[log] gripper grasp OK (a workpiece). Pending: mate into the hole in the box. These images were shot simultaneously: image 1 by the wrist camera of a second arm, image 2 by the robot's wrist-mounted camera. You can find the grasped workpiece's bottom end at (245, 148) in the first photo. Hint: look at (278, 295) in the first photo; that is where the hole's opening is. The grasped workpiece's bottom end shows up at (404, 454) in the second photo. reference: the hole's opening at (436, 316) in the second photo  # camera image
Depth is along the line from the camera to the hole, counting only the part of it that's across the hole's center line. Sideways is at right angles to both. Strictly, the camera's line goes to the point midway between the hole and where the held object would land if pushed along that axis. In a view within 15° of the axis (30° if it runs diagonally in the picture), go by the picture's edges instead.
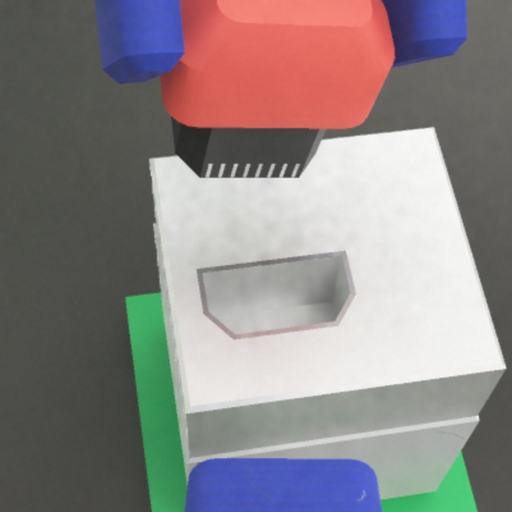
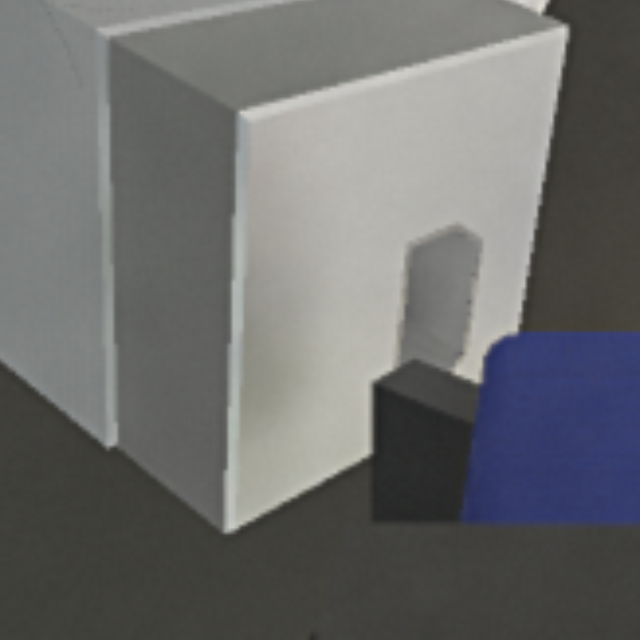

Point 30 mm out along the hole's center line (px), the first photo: (291, 176)
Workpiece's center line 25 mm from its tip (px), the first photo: (281, 33)
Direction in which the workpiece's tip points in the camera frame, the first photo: [-0.20, 0.37, 0.90]
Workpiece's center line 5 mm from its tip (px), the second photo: (444, 472)
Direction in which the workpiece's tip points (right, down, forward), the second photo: [-0.84, -0.29, 0.46]
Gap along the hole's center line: 13.1 mm
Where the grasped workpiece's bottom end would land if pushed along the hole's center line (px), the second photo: (315, 392)
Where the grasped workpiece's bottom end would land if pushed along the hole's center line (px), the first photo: (243, 200)

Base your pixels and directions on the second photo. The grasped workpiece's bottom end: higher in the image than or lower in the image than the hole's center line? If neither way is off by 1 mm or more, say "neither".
Lower

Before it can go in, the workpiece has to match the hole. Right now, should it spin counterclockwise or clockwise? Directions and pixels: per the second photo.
counterclockwise

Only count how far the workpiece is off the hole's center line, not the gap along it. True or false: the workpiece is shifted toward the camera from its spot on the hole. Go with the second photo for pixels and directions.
True

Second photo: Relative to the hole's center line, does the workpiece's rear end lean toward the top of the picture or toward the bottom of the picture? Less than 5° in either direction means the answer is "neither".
Up

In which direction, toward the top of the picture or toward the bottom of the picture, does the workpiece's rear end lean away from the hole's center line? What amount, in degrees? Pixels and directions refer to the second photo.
Up, 9°

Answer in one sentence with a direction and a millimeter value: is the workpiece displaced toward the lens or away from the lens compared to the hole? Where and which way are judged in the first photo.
It is displaced 16.7 mm away from the lens.
